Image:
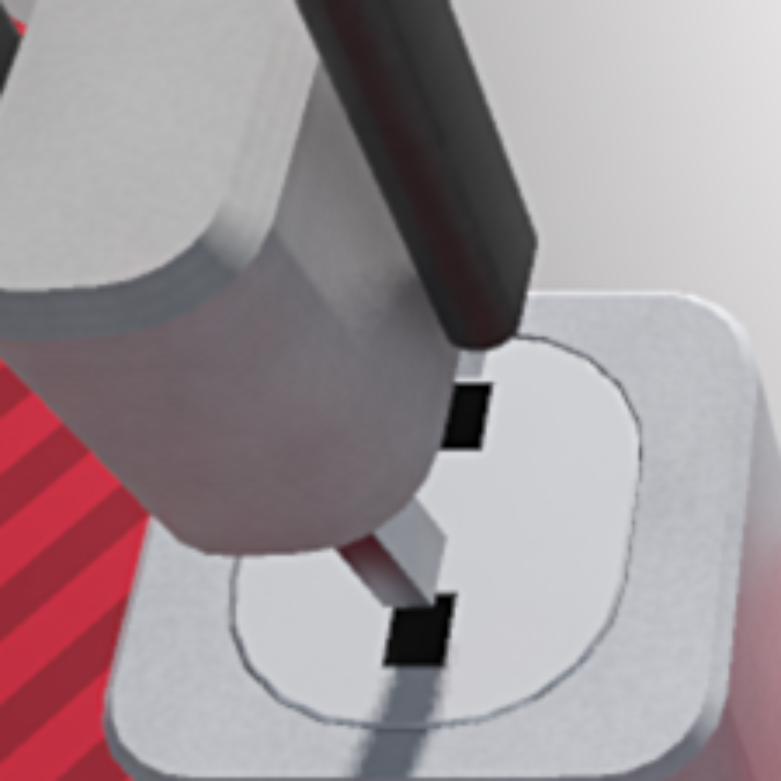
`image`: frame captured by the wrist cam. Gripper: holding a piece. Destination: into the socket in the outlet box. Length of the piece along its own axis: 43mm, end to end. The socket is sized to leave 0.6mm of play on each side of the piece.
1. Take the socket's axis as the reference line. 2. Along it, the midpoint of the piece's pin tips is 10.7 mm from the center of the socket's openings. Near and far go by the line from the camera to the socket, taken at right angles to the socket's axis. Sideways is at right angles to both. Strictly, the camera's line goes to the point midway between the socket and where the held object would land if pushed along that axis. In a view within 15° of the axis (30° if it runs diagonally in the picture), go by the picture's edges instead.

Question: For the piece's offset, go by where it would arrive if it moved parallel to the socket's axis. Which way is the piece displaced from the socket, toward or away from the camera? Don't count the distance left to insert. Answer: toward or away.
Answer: toward

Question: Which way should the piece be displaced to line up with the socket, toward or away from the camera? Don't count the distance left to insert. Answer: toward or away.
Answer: away

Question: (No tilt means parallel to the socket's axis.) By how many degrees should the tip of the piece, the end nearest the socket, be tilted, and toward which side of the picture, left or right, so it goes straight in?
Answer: 7° to the left

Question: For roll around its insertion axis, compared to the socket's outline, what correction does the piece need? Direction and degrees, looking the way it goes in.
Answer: Counterclockwise 2°

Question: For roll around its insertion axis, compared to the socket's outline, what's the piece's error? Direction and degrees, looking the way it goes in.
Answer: Clockwise 2°
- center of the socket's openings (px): (439, 520)
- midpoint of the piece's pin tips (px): (443, 461)
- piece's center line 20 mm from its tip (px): (321, 293)
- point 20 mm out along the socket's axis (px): (360, 367)
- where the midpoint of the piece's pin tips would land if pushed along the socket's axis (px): (481, 538)
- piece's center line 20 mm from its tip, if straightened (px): (359, 290)
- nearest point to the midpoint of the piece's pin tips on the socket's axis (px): (399, 442)
